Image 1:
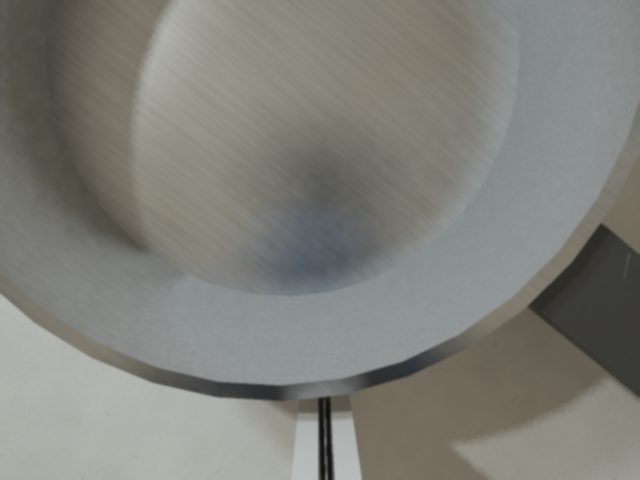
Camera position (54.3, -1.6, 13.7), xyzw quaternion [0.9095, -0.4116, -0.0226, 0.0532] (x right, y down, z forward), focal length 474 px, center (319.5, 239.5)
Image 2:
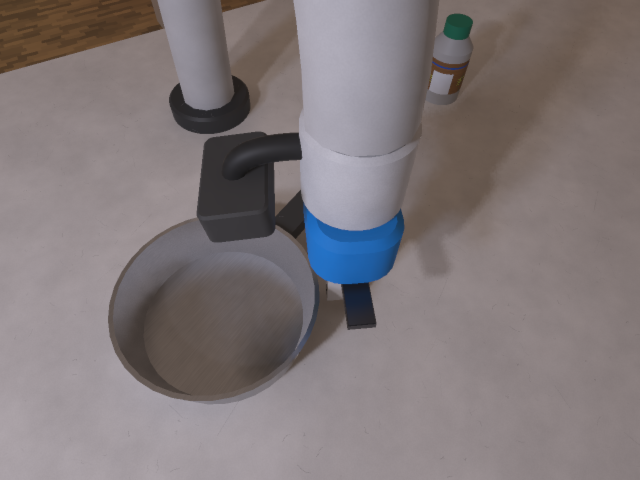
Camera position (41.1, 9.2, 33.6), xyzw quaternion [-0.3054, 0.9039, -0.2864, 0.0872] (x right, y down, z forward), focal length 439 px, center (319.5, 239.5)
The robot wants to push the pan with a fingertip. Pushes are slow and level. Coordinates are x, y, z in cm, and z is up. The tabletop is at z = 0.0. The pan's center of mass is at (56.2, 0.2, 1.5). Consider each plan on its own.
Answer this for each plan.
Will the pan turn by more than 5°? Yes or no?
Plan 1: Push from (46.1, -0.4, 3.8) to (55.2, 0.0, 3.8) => No
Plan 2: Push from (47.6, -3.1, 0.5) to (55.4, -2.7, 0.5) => Yes
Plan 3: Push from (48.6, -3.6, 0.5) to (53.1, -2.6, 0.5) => Yes
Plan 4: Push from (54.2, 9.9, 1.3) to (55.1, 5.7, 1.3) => No
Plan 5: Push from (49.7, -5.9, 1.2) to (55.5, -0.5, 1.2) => No
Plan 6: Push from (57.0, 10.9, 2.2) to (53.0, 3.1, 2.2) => Yes
